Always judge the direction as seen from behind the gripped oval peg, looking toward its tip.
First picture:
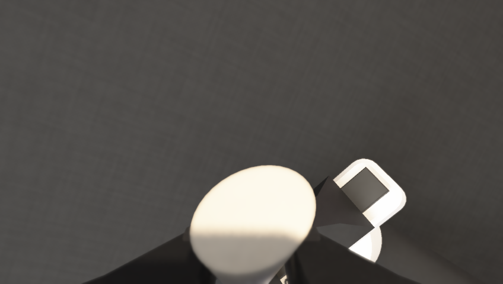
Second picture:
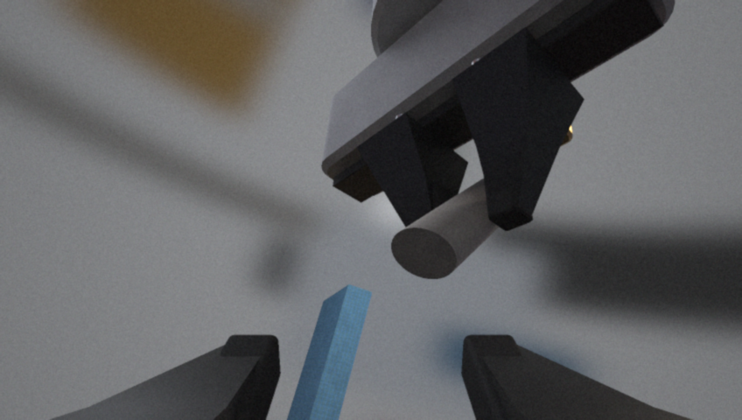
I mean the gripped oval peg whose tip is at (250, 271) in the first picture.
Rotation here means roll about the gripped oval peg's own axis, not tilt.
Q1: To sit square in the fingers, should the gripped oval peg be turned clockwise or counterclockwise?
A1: clockwise
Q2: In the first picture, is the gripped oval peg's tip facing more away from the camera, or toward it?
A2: away
